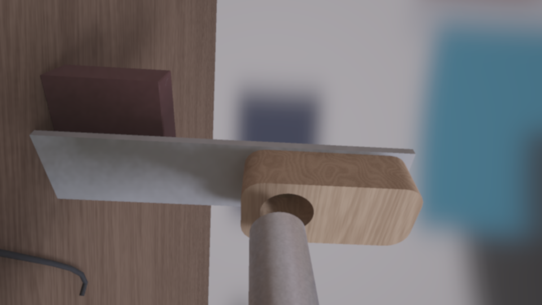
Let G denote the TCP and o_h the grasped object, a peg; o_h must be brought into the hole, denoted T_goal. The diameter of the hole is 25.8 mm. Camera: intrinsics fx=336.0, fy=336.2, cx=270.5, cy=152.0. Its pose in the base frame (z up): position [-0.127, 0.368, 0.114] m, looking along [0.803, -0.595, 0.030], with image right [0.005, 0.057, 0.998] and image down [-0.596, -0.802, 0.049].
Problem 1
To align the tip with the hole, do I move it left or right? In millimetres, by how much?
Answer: 4.8 mm right
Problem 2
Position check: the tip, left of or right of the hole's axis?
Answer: Left
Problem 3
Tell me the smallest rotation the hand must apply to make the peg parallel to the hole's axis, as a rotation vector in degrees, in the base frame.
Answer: [0, -3, 5]
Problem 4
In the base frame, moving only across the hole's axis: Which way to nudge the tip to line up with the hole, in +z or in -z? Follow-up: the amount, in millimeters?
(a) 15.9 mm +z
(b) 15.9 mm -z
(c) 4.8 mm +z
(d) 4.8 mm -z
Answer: c
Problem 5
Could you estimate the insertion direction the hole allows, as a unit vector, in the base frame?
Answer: [1.00, 0.00, 0.00]
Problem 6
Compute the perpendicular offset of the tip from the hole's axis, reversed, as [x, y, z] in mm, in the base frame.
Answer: [0.0, 0.0, 4.8]
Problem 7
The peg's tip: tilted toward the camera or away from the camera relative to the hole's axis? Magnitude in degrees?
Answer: 5° away
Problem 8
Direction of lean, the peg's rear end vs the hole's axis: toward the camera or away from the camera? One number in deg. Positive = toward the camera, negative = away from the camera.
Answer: 5
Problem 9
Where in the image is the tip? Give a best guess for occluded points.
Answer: (277, 230)
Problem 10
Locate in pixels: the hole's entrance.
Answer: (286, 213)
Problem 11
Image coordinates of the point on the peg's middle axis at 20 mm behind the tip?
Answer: (280, 266)
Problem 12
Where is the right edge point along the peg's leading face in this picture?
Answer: (300, 228)
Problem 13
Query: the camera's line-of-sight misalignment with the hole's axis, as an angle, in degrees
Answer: 47
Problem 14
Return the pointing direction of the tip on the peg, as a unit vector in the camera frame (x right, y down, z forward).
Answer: [-0.05, -0.53, 0.85]
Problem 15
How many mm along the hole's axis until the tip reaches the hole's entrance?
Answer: 10.6 mm
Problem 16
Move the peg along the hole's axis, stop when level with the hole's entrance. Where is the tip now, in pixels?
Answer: (276, 212)
